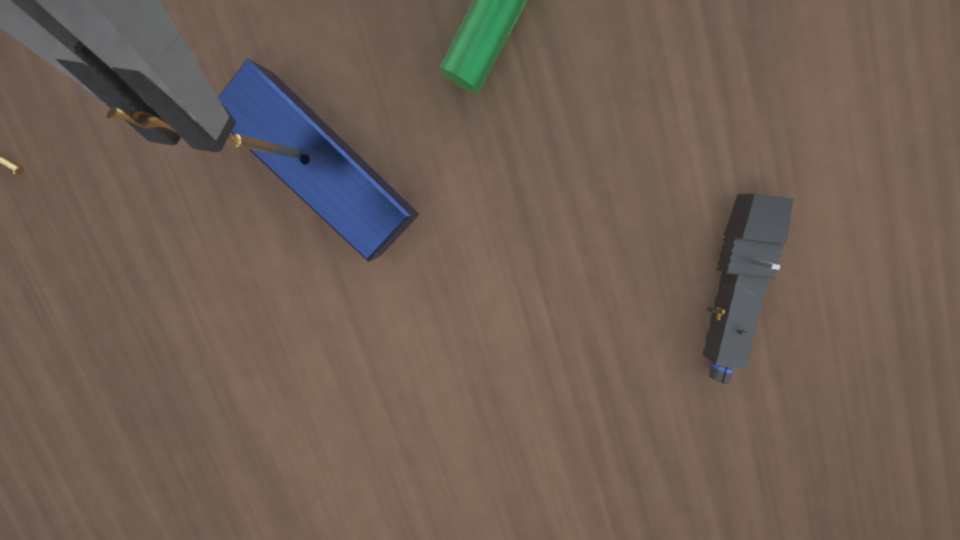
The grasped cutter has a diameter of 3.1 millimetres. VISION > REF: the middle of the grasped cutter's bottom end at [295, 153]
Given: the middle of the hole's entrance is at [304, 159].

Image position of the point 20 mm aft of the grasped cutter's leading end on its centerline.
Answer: [241, 141]
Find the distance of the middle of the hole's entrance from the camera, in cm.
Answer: 13.6 cm
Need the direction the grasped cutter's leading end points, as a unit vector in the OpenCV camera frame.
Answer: [0.22, -0.13, 0.97]
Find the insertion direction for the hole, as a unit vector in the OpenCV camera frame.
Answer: [0.05, -0.18, 0.98]
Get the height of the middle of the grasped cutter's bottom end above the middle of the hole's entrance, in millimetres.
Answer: 0.4
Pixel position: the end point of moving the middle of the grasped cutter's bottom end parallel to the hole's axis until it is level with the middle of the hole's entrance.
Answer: [296, 153]
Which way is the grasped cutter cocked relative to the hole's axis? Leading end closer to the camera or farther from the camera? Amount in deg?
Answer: 10 deg closer
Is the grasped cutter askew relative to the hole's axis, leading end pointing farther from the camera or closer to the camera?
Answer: closer
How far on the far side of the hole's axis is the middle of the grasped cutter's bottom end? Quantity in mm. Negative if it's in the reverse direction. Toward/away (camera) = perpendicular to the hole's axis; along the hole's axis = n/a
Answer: +2.7
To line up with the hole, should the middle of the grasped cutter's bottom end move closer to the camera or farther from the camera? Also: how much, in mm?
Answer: 2.7 mm closer
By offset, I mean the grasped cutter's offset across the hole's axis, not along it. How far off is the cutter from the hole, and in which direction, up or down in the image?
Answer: 1.2 mm up
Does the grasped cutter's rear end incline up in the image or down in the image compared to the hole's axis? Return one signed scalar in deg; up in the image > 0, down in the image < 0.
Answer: 0
